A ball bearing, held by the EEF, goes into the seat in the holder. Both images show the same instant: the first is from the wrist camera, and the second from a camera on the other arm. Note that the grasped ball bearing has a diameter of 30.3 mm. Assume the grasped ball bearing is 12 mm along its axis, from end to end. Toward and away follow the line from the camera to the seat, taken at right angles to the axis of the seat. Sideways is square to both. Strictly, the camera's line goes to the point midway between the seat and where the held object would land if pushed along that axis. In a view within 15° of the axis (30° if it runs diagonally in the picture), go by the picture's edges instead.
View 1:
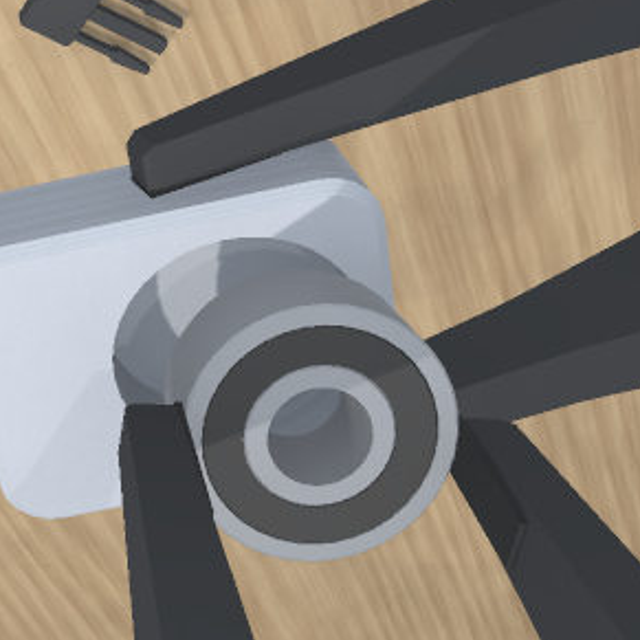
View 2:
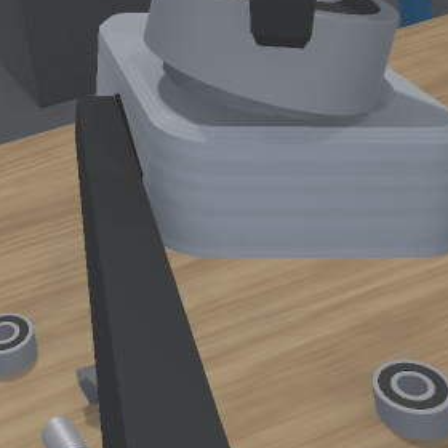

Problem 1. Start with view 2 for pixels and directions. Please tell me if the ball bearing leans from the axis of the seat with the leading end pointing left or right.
left
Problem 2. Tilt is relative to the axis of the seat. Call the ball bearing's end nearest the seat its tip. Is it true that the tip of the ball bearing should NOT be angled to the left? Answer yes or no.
yes
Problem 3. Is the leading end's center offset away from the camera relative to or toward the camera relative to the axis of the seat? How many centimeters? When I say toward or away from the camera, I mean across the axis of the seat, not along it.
toward, 0.61 cm
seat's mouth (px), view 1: x=241, y=352
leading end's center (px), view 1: x=292, y=391
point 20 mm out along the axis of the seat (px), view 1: x=284, y=458
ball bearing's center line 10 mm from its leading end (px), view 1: x=316, y=430
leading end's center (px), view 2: x=255, y=64
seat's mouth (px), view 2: x=274, y=75
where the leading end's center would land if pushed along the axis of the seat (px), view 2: x=254, y=87
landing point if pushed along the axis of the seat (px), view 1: x=285, y=375
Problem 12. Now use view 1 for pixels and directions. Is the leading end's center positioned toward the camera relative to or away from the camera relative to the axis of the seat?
away
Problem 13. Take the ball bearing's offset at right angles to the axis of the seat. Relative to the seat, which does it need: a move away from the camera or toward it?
toward
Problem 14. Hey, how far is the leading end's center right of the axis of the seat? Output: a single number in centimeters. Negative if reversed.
+0.37
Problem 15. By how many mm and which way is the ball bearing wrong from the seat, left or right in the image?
3.7 mm right
